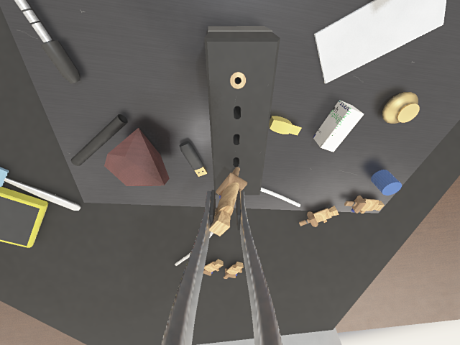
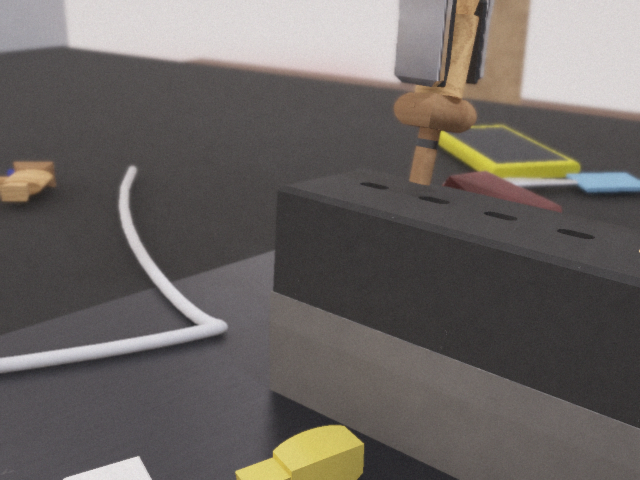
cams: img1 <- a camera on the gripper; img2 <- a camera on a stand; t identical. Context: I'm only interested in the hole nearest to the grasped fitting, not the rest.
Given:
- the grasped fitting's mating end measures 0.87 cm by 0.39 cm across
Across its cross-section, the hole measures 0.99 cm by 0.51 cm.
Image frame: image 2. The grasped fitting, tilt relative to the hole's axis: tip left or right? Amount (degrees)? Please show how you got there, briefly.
Tip at [419, 183]
20 mm back along its center line: [433, 115]
If it were straight, that would be at [426, 115]
The difference has a component of 7.1 px right
At about 3.49 px/mm, that's 7.1 / 3.49 = 2.0 mm
Its tail end leans asin(2.0 / 20) = 6° that way, so its tip points left
=> 6 deg left
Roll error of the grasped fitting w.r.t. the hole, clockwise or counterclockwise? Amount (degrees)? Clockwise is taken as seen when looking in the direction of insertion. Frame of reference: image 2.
29 deg clockwise
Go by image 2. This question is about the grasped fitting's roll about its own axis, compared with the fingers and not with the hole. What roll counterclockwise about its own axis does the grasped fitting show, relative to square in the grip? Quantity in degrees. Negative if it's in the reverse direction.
-29
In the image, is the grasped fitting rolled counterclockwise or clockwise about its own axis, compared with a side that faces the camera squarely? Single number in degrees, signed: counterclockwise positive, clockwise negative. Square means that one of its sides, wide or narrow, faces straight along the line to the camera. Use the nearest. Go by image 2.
+30
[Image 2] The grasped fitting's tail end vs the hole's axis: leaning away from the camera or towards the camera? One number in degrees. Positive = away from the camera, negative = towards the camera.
+11
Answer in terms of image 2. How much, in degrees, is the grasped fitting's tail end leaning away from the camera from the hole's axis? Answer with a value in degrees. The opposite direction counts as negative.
+11
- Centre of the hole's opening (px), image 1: [236, 162]
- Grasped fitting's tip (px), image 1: [236, 170]
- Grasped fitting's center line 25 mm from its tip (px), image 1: [230, 191]
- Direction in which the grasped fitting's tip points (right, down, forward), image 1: [0.21, -0.62, 0.75]
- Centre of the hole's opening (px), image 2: [434, 200]
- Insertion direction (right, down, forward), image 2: [-0.06, 0.95, 0.30]
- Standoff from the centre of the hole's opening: 4.0 mm
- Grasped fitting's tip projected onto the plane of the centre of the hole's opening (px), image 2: [418, 196]
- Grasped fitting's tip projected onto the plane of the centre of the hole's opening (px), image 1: [236, 167]
